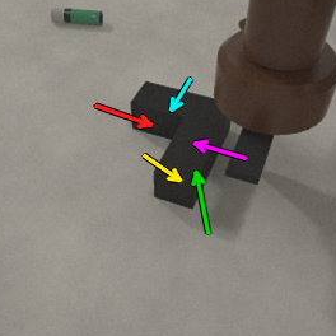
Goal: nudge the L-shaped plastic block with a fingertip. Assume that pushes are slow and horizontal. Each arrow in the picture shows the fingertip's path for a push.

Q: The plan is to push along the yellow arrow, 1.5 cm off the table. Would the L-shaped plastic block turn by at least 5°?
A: Yes.
